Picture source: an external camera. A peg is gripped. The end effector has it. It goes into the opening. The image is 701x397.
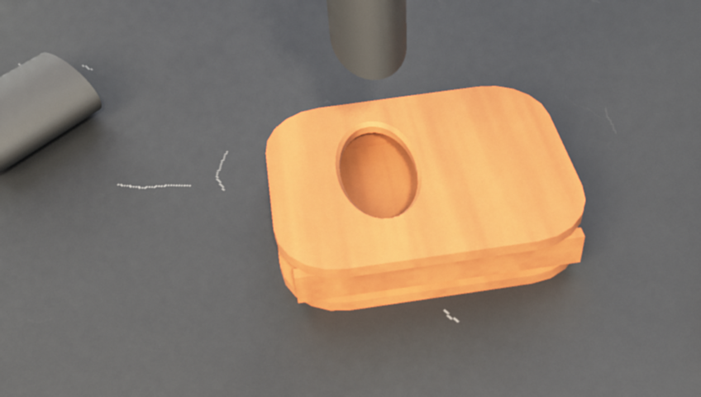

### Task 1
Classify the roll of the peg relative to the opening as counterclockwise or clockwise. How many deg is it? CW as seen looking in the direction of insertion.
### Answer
0 degrees
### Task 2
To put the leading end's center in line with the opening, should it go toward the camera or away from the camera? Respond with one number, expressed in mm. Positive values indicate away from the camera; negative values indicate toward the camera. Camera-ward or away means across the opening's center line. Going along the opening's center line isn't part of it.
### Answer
1.1
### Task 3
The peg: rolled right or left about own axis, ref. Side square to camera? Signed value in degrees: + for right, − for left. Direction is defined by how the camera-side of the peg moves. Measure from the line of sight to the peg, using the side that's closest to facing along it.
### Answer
7
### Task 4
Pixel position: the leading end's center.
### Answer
(367, 36)
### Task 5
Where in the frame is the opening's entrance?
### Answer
(378, 167)
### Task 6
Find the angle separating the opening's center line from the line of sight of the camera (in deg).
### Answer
47 degrees
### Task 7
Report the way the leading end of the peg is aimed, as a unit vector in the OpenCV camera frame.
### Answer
[0.06, 0.70, 0.71]
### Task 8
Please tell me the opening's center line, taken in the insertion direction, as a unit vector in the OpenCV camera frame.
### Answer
[0.06, 0.70, 0.71]
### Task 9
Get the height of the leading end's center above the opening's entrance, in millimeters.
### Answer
41.8 mm
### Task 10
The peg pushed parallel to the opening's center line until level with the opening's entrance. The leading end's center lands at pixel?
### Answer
(375, 170)
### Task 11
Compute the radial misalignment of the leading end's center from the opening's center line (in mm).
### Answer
1.4 mm
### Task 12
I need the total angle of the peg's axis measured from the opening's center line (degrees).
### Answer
0 degrees
